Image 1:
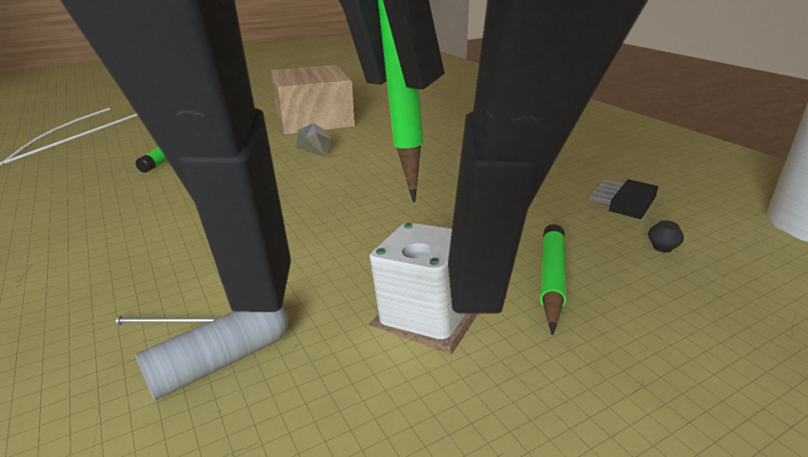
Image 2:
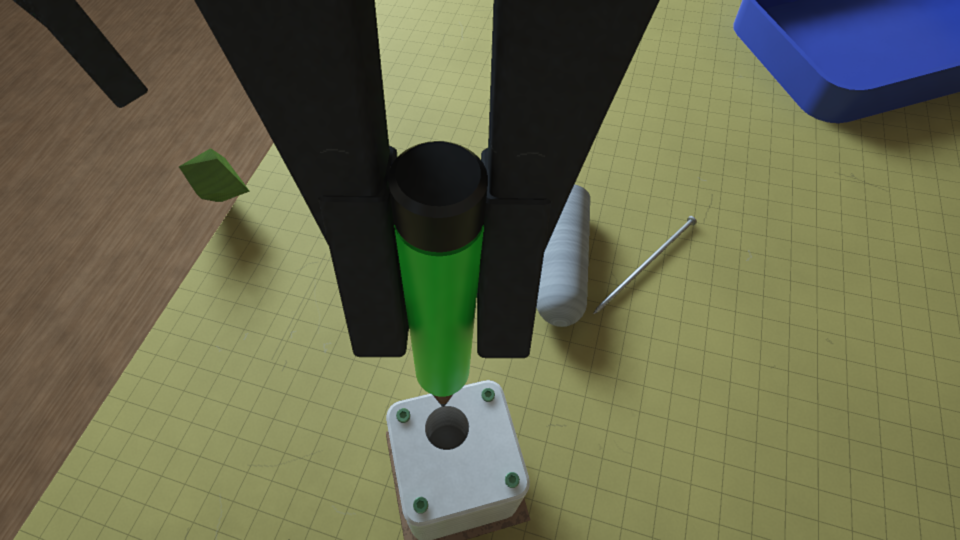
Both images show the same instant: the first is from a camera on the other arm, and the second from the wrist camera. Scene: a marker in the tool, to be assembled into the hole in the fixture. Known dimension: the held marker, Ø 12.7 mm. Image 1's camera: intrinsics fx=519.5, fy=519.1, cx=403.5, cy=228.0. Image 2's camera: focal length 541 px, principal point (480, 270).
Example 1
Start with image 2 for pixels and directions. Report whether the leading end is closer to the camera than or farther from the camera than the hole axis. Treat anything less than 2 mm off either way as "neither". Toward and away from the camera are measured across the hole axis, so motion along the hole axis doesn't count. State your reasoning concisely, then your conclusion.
Image 2: leading end at (443, 404), hole at (447, 427)
Image 1: leading end at (414, 201), hole at (416, 250)
Let g be the gap along the axis, d the offset away from image 2's camera, and s the offset to the right in image 2
s ≈ -0.9 mm
In image 2 it looks 6.2 mm out along the axis: 0.28 g + 0.96 d + 0.01 s = 6.2
In image 1 it looks 21.8 mm out along the axis: 0.87 g - 0.37 d + 0.33 s = 21.8
Solving: g = 25.0 mm, d = -0.8 mm
=> neither
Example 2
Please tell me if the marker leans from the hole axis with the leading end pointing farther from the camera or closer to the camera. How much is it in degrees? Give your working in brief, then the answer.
If it were straight, the marker would be seen about 19° from end-on
It's seen about 17° from end-on
Its rear end leans 19 - 17 = 2° closer to the camera, so its leading end points farther from the camera
=> farther, 2°
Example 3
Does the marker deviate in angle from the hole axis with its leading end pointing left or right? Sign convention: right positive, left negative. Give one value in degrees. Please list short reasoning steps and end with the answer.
Leading end at (443, 404)
50 mm back along its center line: (441, 329)
If it were straight, that would be at (439, 323)
The difference has a component of 1.7 px right
At about 4.99 px/mm, that's 1.7 / 4.99 = 0.3 mm
Its rear end leans asin(0.3 / 50) = 0° that way
=> 0
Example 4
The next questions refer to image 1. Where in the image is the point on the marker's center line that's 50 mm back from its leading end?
(403, 88)
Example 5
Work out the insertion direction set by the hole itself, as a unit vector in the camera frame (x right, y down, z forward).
[0.11, 0.89, 0.45]
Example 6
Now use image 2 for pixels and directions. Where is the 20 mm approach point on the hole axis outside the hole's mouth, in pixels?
(446, 407)
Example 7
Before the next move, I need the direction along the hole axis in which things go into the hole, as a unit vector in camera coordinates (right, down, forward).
[-0.04, 0.54, 0.84]
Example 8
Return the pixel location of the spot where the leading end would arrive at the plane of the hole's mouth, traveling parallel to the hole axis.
(444, 430)
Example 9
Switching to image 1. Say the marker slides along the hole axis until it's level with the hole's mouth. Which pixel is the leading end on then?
(419, 250)
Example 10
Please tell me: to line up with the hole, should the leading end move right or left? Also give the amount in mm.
left, 1.2 mm
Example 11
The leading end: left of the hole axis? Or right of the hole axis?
right
